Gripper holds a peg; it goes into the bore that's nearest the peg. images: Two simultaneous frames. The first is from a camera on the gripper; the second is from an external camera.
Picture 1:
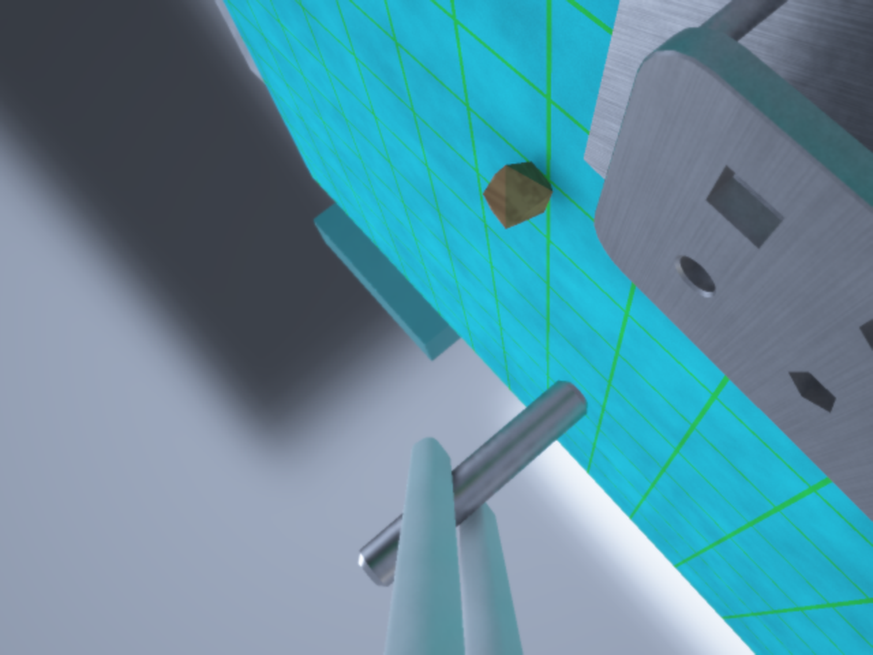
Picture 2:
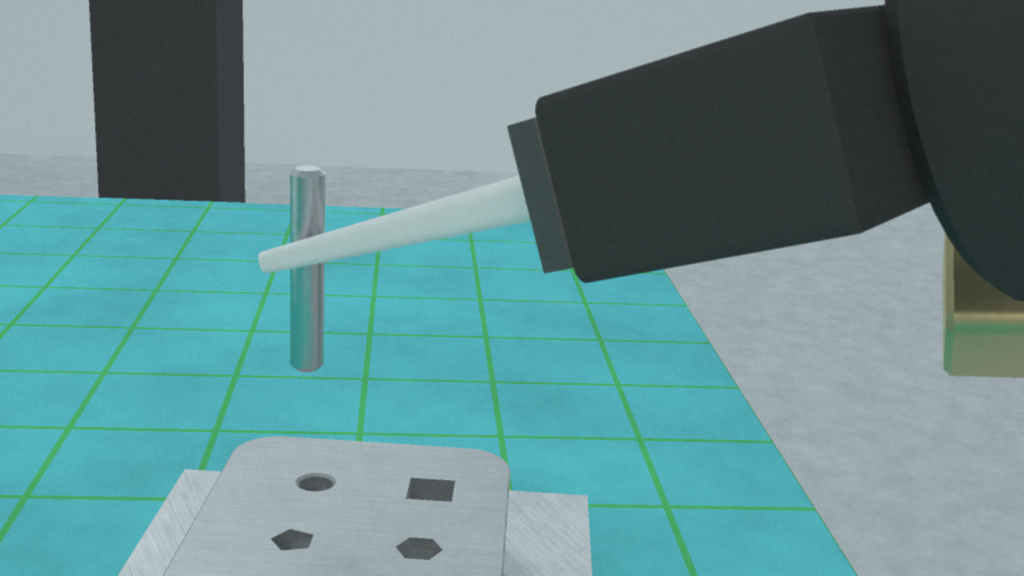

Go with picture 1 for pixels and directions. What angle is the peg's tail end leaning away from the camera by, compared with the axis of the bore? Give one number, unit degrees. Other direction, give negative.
0
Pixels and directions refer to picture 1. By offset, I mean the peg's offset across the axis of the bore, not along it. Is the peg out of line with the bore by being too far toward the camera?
No
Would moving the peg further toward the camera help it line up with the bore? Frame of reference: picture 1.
Yes
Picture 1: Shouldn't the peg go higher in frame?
Yes
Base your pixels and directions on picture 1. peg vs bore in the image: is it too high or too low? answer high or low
low
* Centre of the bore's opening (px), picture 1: (694, 276)
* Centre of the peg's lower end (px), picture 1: (577, 392)
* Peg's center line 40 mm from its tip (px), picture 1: (403, 542)
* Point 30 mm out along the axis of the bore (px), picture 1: (573, 381)
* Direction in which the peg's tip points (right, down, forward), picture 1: [0.77, -0.63, 0.15]
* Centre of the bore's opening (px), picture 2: (315, 481)
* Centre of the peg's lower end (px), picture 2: (306, 368)
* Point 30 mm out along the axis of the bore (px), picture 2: (316, 367)
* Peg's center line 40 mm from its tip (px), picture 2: (307, 202)
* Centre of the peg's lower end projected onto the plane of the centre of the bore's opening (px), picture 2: (306, 484)
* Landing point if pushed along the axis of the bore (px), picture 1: (699, 287)
